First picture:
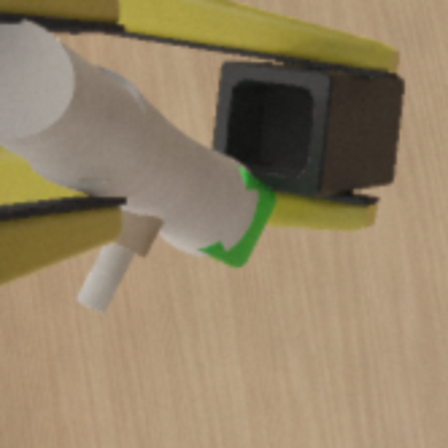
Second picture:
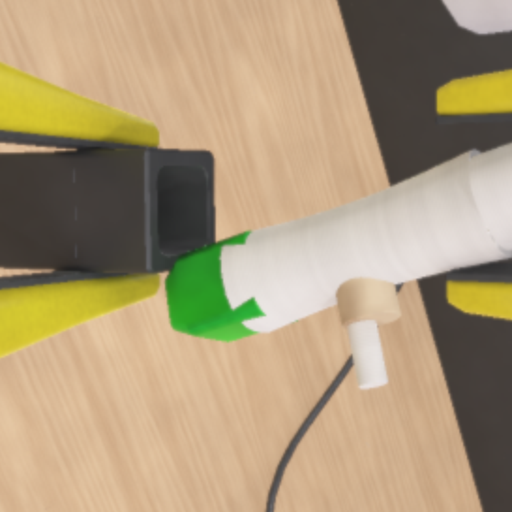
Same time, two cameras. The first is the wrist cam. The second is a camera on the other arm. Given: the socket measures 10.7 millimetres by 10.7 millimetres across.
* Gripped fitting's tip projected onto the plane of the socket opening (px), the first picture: [240, 221]
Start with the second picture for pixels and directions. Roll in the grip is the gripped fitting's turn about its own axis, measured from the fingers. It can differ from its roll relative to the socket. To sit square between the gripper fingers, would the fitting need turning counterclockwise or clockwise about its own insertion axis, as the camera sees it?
Counterclockwise
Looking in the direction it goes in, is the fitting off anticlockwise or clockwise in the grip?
clockwise
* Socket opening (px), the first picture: [268, 127]
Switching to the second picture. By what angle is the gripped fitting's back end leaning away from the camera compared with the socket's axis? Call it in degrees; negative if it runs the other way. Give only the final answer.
1
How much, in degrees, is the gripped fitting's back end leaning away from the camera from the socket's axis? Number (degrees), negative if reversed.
1
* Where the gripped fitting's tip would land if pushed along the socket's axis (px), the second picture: [175, 305]
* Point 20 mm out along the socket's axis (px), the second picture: [330, 209]
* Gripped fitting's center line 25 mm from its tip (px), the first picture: [149, 168]
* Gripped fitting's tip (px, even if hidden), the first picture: [235, 222]
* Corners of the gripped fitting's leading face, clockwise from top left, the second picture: [163, 275], [196, 283], [204, 336], [170, 330]
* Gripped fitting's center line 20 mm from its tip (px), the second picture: [327, 258]
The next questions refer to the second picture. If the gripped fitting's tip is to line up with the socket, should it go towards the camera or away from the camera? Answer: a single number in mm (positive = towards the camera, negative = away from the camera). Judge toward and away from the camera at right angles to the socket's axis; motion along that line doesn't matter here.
-1.2
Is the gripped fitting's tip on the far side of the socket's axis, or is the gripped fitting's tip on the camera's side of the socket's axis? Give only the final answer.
Camera's side
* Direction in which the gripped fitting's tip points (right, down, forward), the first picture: [0.25, 0.31, 0.92]
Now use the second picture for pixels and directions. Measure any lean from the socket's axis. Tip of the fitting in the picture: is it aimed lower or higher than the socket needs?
lower
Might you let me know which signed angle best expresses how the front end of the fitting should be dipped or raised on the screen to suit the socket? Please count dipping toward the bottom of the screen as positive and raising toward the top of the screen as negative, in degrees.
-18°
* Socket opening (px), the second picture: [184, 209]
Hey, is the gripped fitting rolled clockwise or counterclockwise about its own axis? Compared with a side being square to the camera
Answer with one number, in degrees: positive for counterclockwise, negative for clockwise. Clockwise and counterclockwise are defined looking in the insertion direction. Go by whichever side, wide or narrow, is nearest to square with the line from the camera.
-18
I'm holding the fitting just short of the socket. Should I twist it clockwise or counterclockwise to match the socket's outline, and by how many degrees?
Counterclockwise, 14 degrees.
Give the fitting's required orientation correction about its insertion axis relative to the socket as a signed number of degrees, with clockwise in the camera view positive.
-14°
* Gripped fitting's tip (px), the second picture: [184, 306]
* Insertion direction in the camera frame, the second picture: [-0.90, -0.01, 0.44]
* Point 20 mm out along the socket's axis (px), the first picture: [188, 131]
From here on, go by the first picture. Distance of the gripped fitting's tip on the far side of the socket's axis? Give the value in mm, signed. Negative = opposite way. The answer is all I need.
5.0
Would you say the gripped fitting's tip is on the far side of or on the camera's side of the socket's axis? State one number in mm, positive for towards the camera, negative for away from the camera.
-5.0
